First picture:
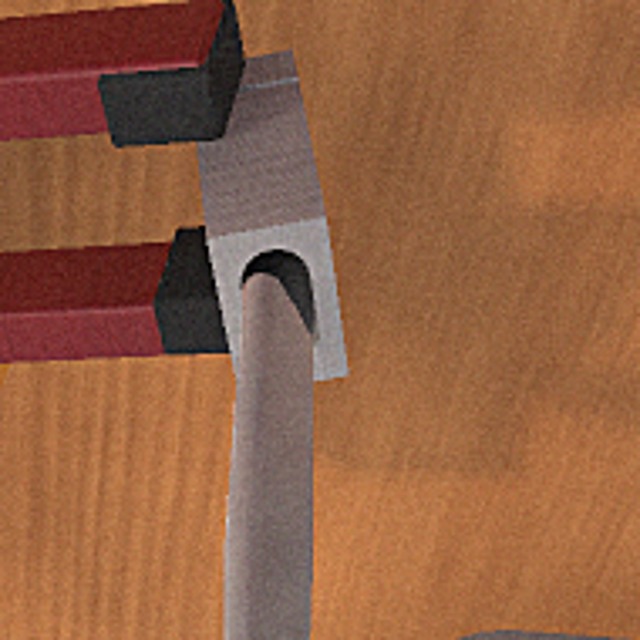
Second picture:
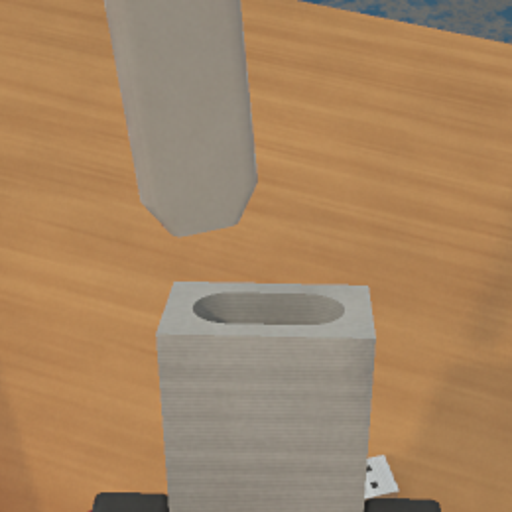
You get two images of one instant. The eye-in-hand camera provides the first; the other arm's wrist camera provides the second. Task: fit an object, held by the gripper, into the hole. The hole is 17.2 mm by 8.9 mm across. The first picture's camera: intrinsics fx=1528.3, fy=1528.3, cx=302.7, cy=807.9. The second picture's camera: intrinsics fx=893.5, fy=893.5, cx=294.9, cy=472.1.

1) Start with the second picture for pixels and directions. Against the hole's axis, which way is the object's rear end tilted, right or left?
Left
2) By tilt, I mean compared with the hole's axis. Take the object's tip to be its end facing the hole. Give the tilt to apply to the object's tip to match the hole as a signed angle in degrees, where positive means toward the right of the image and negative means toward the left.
-5°
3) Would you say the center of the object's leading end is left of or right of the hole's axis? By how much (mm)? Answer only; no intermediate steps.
7 mm left
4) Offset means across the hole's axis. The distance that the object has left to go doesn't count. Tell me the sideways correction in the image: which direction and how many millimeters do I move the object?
Right, 7 mm
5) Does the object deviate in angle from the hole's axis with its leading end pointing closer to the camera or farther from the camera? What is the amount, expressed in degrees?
5° farther
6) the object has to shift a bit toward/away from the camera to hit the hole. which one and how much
toward, 1 mm
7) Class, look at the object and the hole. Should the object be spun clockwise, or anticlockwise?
clockwise
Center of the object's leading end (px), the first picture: (279, 302)
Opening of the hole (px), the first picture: (280, 310)
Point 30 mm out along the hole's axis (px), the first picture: (303, 453)
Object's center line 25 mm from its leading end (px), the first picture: (275, 414)
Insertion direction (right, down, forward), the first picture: [-0.10, -0.77, 0.64]
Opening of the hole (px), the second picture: (268, 308)
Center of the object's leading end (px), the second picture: (204, 227)
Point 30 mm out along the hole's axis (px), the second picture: (268, 9)
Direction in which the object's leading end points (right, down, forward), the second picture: [0.07, 0.78, 0.62]
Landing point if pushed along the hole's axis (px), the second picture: (208, 306)
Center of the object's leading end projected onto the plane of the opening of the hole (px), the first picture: (273, 262)
